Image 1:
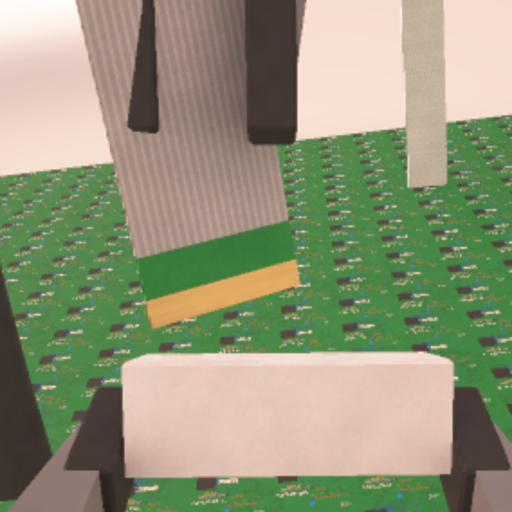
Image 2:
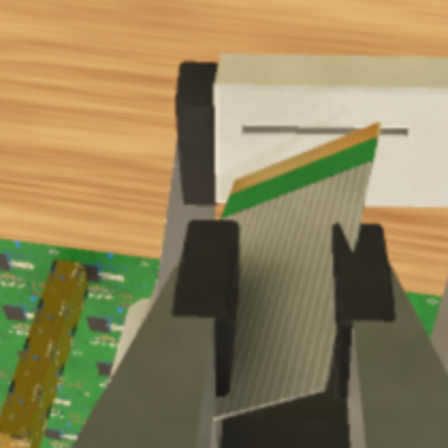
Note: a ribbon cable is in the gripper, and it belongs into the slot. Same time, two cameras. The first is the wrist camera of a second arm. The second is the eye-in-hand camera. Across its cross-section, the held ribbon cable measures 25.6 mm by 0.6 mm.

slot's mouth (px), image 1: (251, 355)
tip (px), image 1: (229, 305)
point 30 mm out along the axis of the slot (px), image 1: (248, 149)
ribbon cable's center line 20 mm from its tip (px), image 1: (201, 167)
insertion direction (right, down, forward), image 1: [0.01, 0.99, 0.14]
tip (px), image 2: (305, 153)
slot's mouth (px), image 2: (325, 131)
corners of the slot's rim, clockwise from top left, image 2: (241, 125), (409, 129), (408, 136), (241, 133)
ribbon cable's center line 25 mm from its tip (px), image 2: (273, 260)
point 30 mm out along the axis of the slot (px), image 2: (330, 217)
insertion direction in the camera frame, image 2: [0.03, -0.49, 0.87]
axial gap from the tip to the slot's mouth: 7.5 mm
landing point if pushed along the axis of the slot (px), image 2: (304, 134)
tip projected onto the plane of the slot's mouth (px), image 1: (229, 356)

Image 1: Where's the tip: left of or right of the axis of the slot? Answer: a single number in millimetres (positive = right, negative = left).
-3.2

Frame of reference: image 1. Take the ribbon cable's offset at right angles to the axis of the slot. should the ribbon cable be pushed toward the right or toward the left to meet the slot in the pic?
toward the right

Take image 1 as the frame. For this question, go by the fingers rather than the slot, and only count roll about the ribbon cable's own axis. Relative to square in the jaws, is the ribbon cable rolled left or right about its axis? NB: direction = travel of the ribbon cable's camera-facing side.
right

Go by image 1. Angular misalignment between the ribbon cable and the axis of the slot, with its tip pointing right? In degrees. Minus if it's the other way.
10

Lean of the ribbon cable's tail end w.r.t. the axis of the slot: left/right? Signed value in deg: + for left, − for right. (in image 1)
10

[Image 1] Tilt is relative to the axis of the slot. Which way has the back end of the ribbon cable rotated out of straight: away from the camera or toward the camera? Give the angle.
Toward the camera, 12°

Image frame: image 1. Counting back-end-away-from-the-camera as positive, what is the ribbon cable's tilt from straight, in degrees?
-12 degrees

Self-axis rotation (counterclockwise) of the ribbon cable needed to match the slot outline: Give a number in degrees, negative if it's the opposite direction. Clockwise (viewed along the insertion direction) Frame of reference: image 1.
-31
